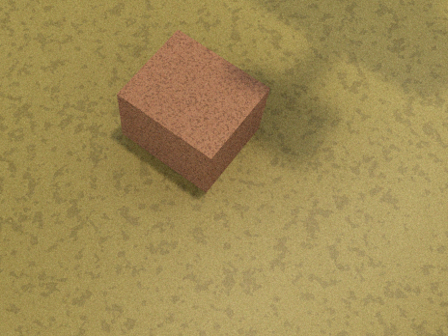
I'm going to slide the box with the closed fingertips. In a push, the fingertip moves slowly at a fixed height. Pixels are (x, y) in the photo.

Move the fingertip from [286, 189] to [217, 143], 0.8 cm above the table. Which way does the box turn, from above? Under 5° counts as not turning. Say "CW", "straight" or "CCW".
straight
